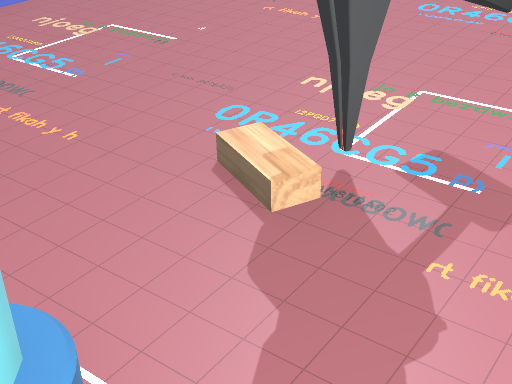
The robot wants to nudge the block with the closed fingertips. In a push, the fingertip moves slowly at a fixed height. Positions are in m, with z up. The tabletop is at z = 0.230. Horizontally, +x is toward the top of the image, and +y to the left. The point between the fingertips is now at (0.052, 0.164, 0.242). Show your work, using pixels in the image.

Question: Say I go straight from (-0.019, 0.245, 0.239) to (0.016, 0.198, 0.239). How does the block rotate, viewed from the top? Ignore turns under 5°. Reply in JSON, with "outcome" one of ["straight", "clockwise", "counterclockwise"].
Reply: Center of mass: (265, 163)
Path: (212, 215) to (295, 182)
Looking along the push, its line passes 0.028 m right of the center of mass.
Pushing on the right turns it counterclockwise.
Answer: {"outcome": "counterclockwise"}
